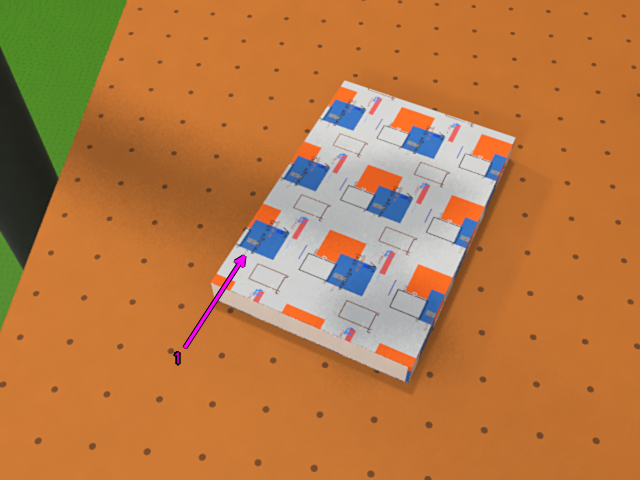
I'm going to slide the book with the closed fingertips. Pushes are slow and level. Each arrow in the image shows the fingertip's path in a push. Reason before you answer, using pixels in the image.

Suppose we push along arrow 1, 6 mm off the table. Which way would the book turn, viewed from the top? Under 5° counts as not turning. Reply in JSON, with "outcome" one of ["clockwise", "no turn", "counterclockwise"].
Center of mass: [372, 214]
Path: [185, 346] to [243, 257]
Looking along the push, its line passes 62 mm left of the center of mass.
Pushing on the left turns it clockwise.
Answer: {"outcome": "clockwise"}
